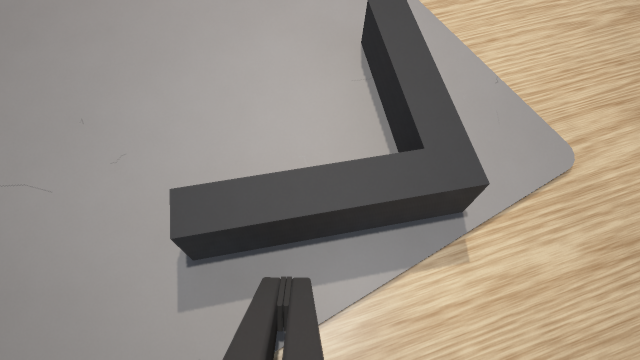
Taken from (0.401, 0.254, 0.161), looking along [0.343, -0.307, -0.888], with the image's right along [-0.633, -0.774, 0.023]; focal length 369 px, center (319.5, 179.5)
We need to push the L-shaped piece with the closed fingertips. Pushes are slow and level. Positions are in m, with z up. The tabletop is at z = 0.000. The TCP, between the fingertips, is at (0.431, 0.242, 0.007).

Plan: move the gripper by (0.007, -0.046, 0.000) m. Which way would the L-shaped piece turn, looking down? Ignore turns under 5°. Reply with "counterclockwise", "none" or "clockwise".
none

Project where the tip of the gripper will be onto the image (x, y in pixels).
(359, 210)
